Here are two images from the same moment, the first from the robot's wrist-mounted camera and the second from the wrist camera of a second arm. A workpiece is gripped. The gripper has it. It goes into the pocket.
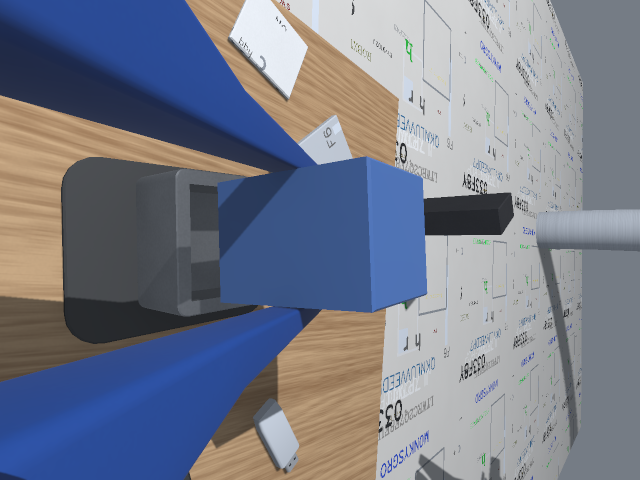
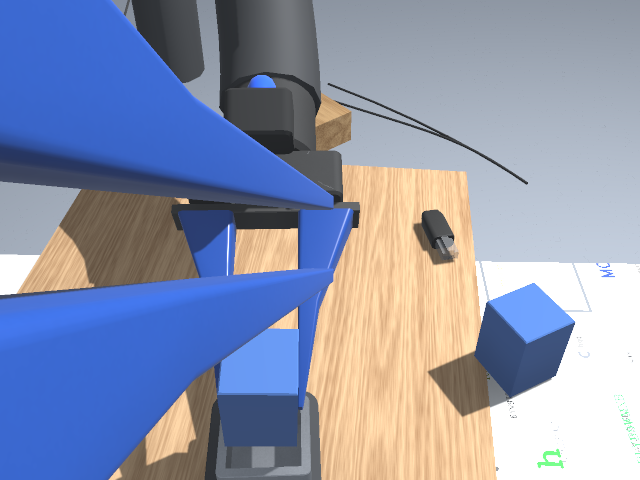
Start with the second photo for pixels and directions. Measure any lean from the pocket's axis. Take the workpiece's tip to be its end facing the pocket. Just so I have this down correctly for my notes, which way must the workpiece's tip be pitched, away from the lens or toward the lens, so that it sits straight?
Toward

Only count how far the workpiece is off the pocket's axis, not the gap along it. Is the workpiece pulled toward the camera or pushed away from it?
pushed

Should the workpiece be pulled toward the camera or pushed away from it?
pulled

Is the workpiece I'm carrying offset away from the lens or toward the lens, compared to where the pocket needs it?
It's offset away from the lens.
